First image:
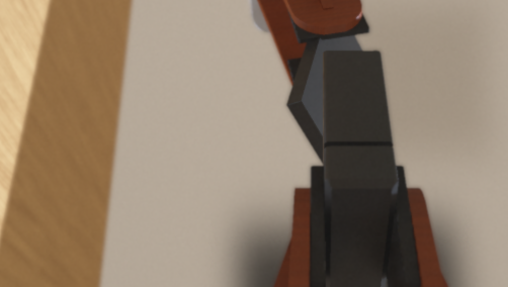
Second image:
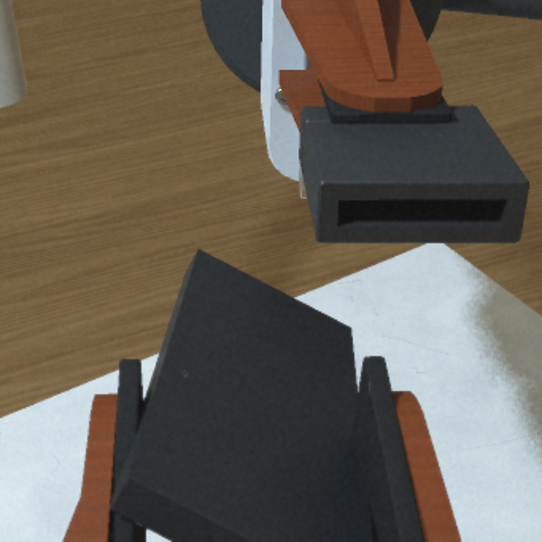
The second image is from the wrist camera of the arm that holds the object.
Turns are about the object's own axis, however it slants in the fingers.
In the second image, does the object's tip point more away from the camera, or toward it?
away

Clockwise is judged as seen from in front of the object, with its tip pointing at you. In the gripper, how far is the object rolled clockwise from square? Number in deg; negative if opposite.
-27.3

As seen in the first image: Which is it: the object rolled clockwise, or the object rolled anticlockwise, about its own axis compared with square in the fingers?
anticlockwise

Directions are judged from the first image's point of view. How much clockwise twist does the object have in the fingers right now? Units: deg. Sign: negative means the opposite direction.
-27.3
